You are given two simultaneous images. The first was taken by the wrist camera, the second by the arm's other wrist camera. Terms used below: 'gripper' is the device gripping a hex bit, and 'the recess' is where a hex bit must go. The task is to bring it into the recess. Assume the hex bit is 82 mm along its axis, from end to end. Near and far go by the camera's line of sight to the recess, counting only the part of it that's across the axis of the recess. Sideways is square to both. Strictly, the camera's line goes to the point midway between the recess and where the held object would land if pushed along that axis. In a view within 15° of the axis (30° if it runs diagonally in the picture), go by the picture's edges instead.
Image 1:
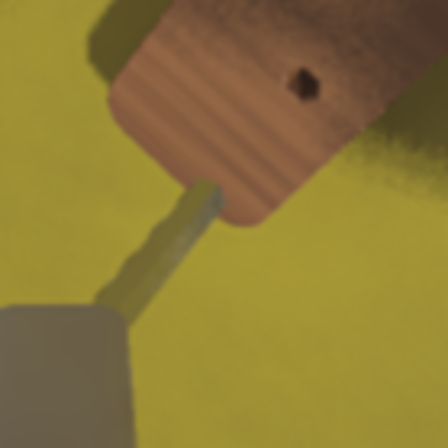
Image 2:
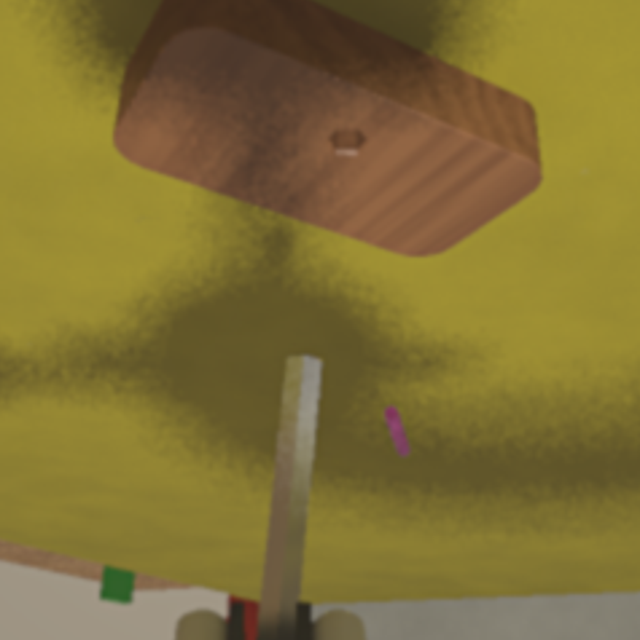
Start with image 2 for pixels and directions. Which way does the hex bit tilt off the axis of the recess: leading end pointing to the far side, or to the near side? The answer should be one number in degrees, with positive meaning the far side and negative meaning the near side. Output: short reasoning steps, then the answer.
Leading end at (304, 361)
30 mm back along its center line: (283, 561)
If it were straight, that would be at (296, 563)
The difference has a component of 1.5 px to the near side
At about 1.33 px/mm, that's 1.5 / 1.33 = 1.1 mm
Its tail end leans asin(1.1 / 30) = 2° that way, so its leading end points to the far side
Answer: +2
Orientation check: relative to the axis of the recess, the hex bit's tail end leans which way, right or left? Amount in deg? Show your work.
Leading end at (304, 361)
30 mm back along its center line: (283, 561)
If it were straight, that would be at (296, 563)
The difference has a component of 12.0 px left
At about 7.4 px/mm, that's 12.0 / 7.4 = 1.6 mm
Its tail end leans asin(1.6 / 30) = 3° that way, so its leading end points right
Answer: Left, 3 deg
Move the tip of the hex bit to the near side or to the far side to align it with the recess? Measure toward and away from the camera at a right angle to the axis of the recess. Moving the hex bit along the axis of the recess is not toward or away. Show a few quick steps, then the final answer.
Image 2: leading end at (304, 361), recess at (347, 142)
Image 1: leading end at (208, 194), recess at (301, 85)
Let g be the gap along the axis, d the offset away from image 2's camera, and s the offset to the right in image 2
s ≈ -6.1 mm
In image 2 it looks 32.6 mm out along the axis: 0.79 g + 0.62 d + 0.02 s = 32.6
In image 1 it looks -0.1 mm across the axis (right is positive): -0.89 d + 0.46 s = -0.1
Solving: g = 43.8 mm, d = -3.0 mm
Answer: Far side
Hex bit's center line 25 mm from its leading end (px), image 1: (124, 297)
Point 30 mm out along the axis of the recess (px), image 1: (228, 171)
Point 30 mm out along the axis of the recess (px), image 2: (344, 290)
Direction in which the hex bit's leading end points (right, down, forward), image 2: [0.11, -0.87, 0.47]
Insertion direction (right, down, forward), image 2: [0.05, -0.89, 0.44]
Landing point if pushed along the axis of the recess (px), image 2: (312, 130)
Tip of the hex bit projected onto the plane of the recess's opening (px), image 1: (321, 60)
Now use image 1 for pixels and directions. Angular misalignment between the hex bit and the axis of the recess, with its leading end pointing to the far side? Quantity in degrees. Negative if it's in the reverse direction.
+4
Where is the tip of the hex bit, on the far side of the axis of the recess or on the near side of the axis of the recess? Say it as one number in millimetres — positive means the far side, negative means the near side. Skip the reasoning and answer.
-6.8
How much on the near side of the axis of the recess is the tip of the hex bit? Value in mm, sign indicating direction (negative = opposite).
+6.8
